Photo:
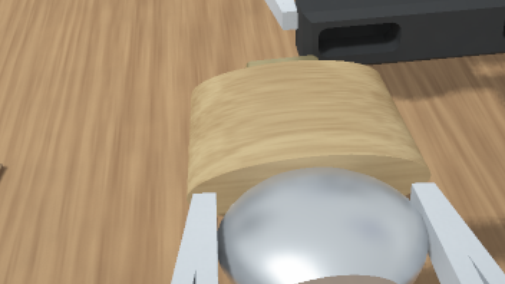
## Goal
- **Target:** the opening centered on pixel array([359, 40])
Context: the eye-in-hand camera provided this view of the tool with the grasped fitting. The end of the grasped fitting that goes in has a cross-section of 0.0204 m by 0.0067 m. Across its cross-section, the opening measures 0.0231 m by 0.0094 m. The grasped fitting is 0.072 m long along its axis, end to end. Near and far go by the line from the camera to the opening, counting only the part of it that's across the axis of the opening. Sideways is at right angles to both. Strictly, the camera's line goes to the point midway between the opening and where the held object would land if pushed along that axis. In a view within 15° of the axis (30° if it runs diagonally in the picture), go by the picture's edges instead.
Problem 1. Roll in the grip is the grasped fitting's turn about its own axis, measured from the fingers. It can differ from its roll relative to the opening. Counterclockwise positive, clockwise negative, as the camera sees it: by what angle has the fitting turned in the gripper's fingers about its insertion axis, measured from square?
4°

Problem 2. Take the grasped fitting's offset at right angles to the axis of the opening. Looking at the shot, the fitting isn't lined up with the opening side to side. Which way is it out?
Left

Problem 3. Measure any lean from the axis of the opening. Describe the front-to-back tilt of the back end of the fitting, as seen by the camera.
Leaning toward the camera
